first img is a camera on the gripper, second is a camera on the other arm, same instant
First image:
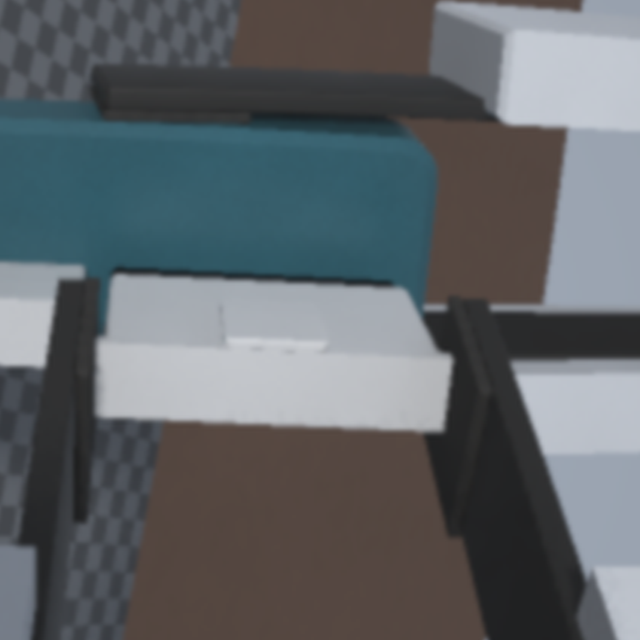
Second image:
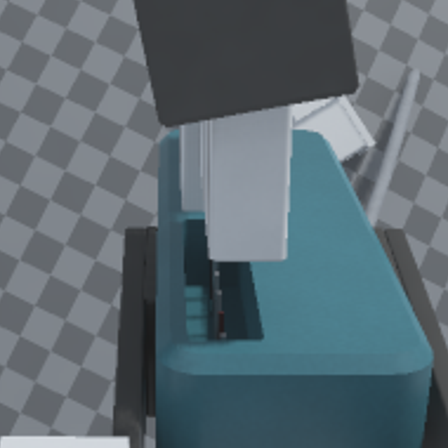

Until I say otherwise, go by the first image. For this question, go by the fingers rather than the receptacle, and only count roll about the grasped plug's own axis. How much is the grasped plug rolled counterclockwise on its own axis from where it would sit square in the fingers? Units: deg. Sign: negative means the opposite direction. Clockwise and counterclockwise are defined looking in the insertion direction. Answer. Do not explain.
0
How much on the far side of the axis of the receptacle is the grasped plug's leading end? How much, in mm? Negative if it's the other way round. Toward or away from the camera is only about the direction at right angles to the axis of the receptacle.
-2.1
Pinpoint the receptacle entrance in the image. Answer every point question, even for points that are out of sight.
(252, 303)
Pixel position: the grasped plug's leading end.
(258, 311)
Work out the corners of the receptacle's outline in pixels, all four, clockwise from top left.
(111, 266), (395, 280), (388, 340), (109, 326)
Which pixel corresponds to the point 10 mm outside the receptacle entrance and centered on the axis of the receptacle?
(256, 328)
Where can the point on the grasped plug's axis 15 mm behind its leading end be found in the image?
(266, 351)
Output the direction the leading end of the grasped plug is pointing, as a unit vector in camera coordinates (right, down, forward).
[0.01, -0.36, 0.93]
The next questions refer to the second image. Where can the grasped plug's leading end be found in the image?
(237, 202)
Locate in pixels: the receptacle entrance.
(218, 272)
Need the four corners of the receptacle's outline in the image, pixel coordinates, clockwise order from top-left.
(182, 219), (242, 219), (264, 341), (187, 341)
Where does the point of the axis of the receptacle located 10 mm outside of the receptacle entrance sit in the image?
(219, 199)
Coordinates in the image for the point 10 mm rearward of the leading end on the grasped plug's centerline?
(238, 126)
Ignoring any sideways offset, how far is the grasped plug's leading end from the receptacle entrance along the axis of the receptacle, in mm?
9.6 mm
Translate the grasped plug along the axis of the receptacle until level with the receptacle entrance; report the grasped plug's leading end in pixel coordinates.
(235, 272)
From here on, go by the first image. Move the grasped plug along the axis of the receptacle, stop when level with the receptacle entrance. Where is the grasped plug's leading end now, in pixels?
(254, 288)
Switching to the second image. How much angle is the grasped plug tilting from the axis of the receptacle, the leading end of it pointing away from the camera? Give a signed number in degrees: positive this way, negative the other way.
0
